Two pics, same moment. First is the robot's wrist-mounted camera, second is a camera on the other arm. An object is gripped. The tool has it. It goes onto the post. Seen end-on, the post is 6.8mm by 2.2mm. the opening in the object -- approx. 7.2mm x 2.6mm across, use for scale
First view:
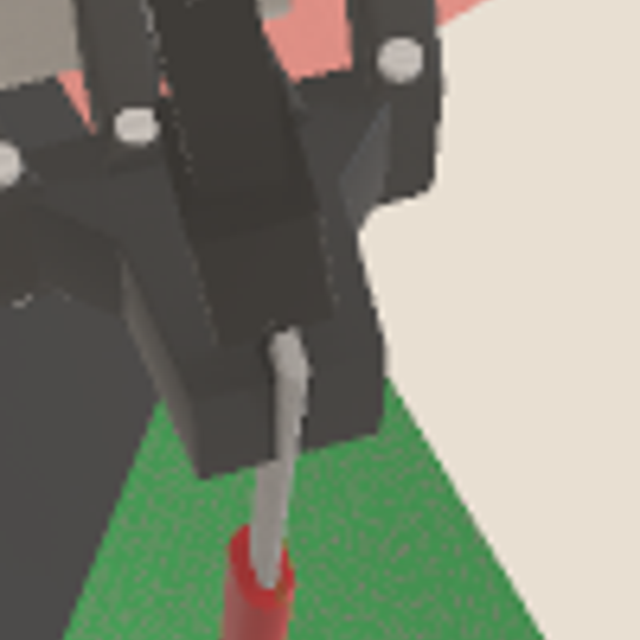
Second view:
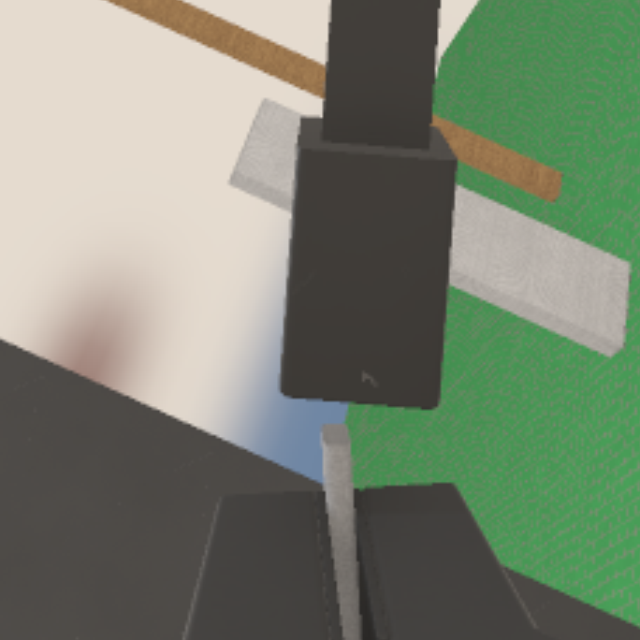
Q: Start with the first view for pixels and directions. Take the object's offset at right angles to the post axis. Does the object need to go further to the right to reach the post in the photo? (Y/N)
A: Y
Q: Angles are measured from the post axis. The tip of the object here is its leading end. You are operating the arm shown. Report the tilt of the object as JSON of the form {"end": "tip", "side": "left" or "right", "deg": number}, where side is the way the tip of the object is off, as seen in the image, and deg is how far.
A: {"end": "tip", "side": "right", "deg": 9}
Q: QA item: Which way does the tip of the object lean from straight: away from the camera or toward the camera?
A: The tip leans 5° toward the camera.
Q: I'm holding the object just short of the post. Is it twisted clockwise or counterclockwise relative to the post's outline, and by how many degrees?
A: Clockwise, 3 degrees.
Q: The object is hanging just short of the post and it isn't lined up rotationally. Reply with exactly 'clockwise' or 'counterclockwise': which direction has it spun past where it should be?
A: clockwise
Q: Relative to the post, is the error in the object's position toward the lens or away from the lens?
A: Away from the lens
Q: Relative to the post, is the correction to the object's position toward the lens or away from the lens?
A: Toward the lens
